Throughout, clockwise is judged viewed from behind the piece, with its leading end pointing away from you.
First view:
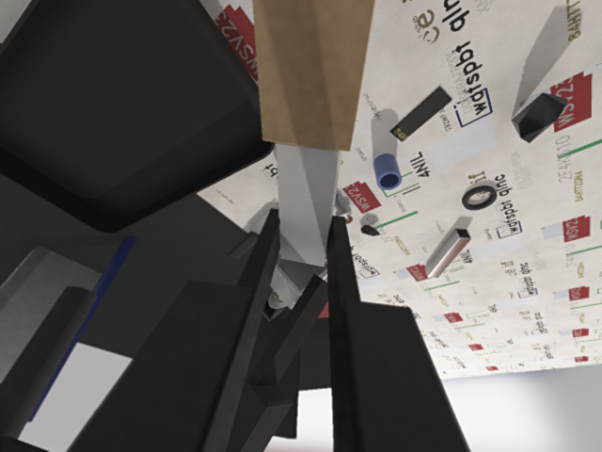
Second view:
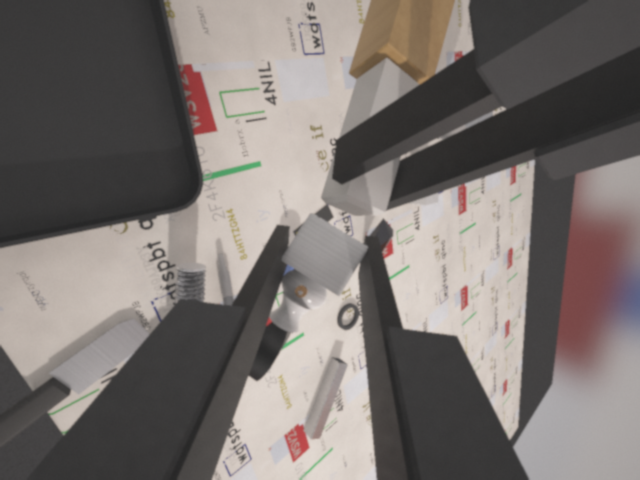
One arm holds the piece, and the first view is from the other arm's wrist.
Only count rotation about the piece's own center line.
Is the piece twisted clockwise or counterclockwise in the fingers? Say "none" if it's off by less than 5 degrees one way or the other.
none
